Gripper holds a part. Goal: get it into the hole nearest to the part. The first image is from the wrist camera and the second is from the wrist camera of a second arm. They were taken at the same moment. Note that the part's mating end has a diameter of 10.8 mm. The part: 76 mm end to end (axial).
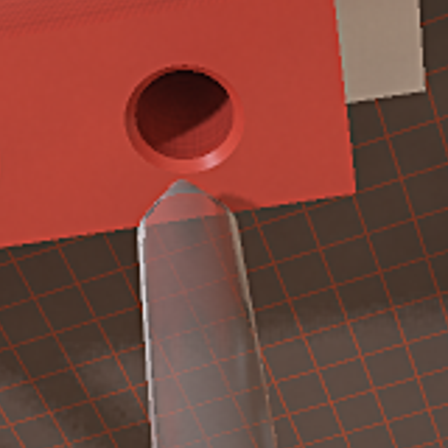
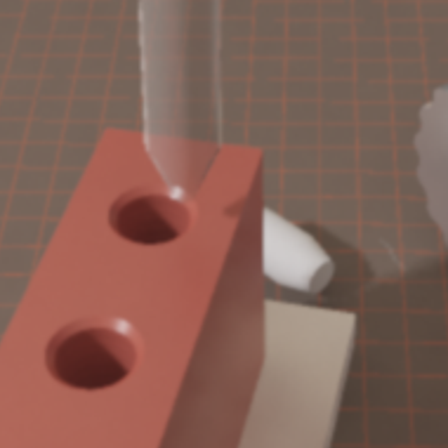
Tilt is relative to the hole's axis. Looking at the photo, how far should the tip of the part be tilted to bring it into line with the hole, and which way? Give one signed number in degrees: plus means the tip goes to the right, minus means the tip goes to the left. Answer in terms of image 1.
4°
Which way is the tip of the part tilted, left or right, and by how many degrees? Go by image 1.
Left, 4 degrees
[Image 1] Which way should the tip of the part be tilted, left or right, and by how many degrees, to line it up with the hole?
Right, 4 degrees
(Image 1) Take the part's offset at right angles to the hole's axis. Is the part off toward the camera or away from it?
away
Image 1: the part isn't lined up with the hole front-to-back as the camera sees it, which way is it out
back, away from the camera
